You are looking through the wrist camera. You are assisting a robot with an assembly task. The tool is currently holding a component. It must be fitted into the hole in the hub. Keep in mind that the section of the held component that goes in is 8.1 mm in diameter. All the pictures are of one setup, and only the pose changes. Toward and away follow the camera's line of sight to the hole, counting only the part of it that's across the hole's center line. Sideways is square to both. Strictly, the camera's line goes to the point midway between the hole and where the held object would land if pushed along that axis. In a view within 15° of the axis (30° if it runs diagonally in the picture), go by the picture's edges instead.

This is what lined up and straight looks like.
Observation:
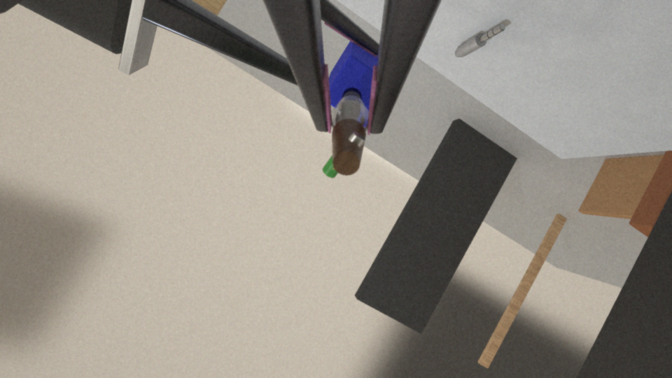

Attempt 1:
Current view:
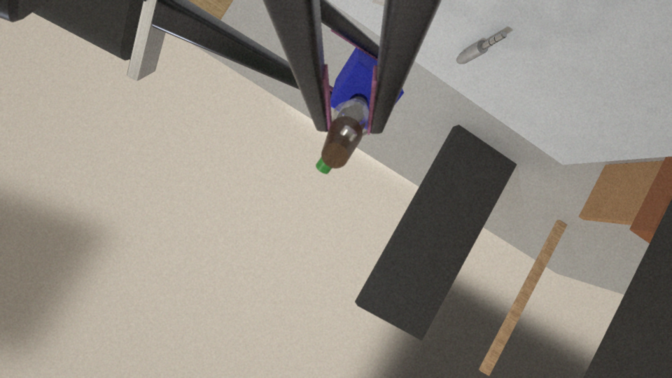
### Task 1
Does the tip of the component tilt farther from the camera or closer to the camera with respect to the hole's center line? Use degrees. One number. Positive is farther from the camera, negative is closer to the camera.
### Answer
+3.7

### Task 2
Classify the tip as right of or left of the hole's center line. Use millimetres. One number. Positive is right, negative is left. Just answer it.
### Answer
0

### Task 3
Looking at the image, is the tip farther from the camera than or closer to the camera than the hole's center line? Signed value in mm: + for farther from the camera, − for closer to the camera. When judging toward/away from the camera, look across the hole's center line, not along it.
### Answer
0

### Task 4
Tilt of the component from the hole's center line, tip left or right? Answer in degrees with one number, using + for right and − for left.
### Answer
+6.5

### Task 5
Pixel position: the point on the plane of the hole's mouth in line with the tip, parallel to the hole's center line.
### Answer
[358, 102]

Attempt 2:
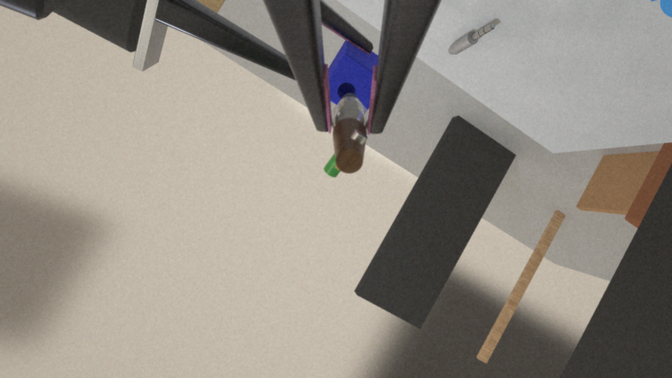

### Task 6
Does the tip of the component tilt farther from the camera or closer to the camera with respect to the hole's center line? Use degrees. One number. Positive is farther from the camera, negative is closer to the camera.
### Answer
+2.2

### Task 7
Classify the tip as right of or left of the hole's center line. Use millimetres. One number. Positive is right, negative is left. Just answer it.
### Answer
+2

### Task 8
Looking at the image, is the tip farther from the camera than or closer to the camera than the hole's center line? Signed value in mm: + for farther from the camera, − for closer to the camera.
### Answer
-2

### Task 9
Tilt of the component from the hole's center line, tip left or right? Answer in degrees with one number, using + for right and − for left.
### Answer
-1.4

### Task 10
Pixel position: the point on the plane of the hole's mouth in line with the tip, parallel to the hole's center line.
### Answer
[351, 88]

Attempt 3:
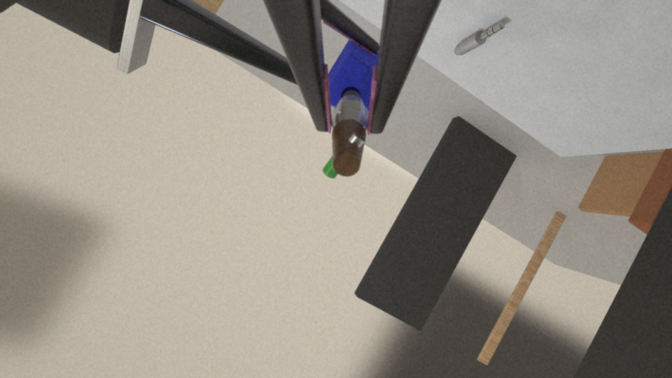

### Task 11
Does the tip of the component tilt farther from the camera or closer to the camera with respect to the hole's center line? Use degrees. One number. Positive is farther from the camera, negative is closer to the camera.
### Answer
-0.4

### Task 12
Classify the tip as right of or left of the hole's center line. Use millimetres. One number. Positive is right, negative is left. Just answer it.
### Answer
0

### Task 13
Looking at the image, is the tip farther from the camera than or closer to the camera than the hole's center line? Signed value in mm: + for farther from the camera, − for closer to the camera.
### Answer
0

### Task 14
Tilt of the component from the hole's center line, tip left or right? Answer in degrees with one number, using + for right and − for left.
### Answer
-0.1

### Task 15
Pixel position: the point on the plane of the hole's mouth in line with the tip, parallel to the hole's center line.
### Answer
[351, 96]

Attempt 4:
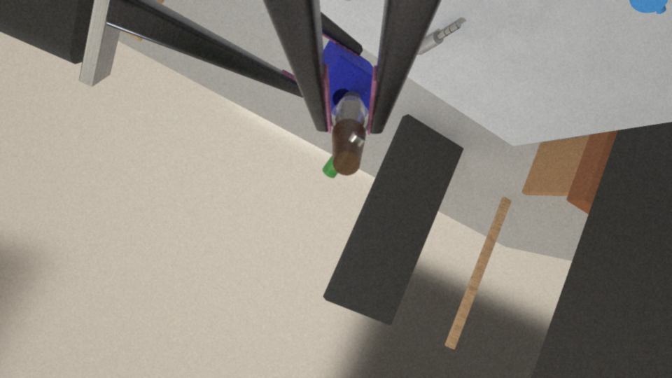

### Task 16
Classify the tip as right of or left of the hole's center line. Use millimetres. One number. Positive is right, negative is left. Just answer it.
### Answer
+4

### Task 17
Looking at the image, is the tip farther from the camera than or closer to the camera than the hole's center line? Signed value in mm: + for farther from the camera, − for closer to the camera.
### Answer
+2

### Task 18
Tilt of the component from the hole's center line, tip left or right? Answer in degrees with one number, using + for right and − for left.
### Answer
+8.5

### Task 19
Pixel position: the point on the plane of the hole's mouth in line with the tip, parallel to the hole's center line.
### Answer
[351, 98]
